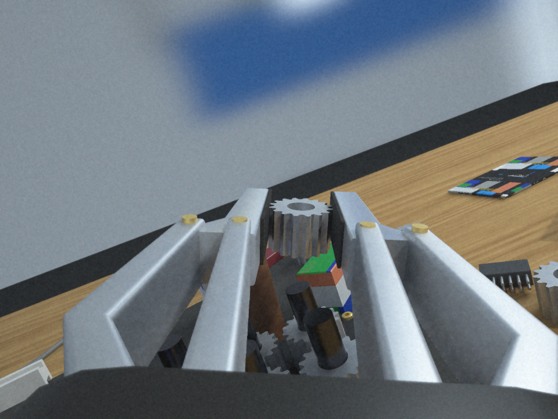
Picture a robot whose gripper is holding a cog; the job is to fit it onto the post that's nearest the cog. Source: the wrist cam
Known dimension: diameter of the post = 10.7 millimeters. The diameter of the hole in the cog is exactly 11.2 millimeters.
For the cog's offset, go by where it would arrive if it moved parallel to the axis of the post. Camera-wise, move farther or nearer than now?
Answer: Nearer

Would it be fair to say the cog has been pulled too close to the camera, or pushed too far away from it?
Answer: pushed

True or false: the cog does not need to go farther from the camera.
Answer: True

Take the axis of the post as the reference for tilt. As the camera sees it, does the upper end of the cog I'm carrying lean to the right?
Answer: Yes

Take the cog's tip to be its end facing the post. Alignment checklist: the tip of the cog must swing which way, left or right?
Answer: right

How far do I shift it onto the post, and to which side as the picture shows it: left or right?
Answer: 6.5 mm to the left

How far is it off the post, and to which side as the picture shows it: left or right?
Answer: 6.5 mm to the right

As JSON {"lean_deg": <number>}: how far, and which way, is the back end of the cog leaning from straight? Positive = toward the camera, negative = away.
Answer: {"lean_deg": 5}

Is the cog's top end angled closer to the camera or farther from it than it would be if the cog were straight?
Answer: It's angled closer to the camera.
